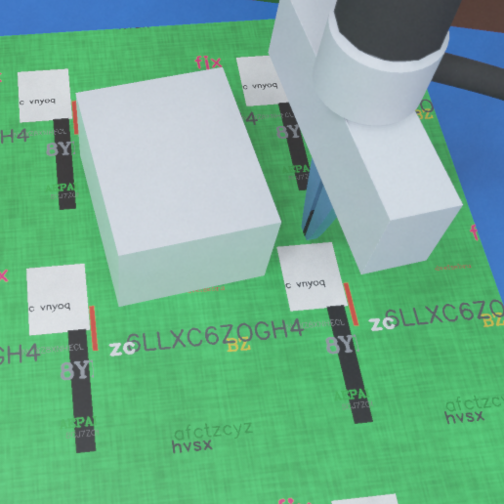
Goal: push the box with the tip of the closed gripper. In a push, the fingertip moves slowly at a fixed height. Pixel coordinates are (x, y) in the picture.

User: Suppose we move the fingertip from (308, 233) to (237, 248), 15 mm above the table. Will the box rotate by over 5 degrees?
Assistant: Yes.
